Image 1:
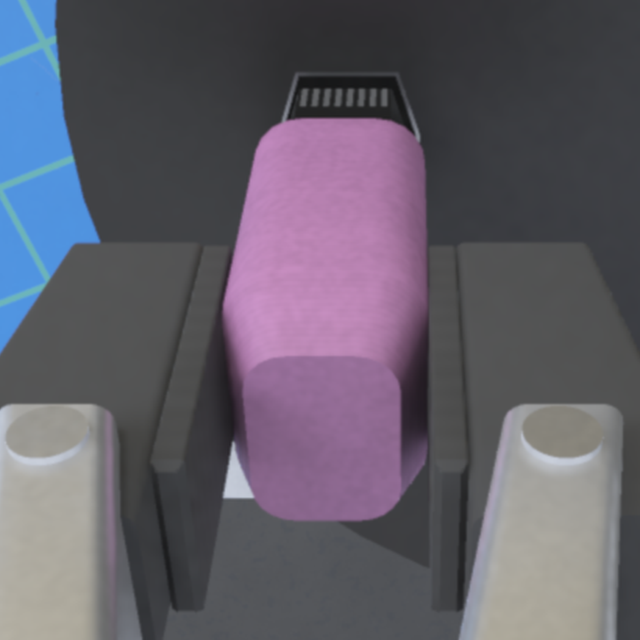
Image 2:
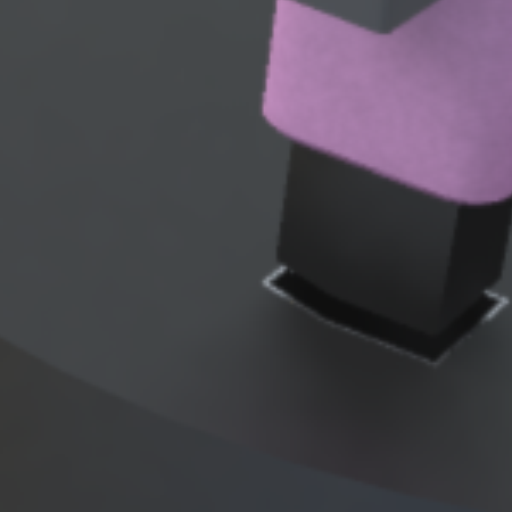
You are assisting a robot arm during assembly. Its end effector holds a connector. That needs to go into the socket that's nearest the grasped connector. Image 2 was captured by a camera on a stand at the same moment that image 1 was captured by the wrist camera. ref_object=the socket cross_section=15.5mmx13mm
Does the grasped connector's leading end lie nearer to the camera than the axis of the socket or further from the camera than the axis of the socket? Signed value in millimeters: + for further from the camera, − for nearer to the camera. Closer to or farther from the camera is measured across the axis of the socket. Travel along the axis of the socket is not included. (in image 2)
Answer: -0.1

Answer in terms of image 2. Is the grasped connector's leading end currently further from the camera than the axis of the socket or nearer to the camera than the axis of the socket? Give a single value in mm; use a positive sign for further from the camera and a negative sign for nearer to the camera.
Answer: -0.1

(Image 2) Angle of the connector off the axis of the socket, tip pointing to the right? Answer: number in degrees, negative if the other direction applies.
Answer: 0
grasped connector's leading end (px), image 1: (347, 157)
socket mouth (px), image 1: (349, 149)
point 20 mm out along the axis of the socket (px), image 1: (339, 258)
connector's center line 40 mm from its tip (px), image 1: (325, 428)
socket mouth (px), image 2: (381, 296)
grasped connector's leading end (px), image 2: (384, 276)
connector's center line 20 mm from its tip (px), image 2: (423, 38)
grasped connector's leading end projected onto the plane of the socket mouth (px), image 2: (380, 297)
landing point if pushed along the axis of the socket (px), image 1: (348, 149)
